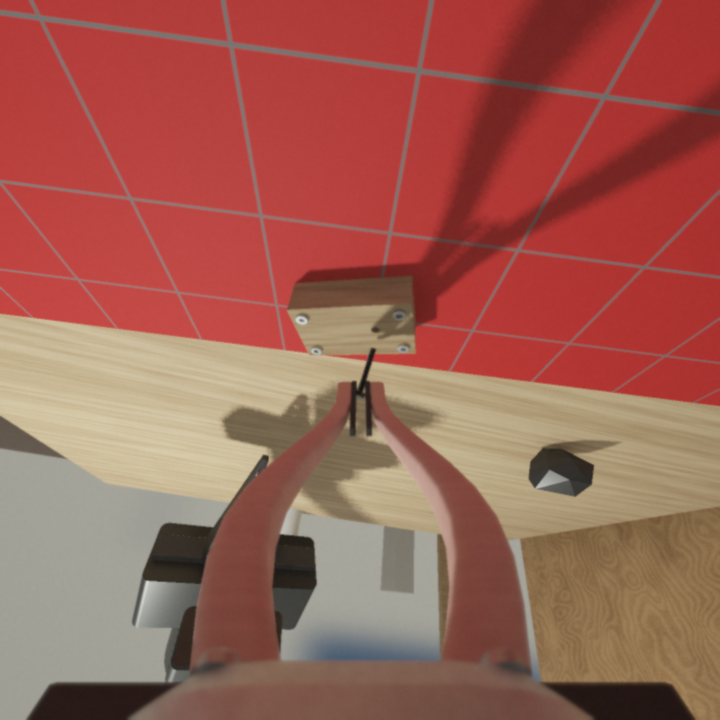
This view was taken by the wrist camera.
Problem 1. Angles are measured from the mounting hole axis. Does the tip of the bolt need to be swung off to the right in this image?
No.

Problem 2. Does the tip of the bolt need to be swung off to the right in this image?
No.

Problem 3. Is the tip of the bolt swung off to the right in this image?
Yes.

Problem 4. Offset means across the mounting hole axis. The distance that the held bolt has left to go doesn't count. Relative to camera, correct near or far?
Near

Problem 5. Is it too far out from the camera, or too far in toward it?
Too far out from the camera, 8 mm.

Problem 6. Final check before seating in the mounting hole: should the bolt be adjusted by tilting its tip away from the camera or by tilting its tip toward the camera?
It should be adjusted by tilting its tip 14° away from the camera.

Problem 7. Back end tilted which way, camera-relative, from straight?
Away from the camera.
